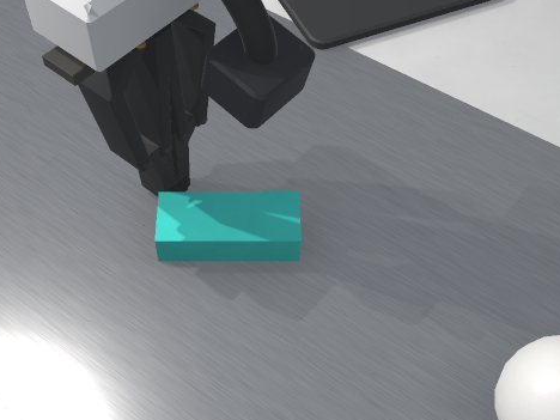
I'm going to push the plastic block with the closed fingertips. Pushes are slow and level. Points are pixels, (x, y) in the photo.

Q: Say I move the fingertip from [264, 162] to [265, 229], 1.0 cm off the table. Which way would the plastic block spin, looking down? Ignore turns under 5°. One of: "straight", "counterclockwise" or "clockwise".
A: clockwise

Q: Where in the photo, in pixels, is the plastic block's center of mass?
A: [228, 226]

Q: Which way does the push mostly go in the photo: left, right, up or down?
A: down
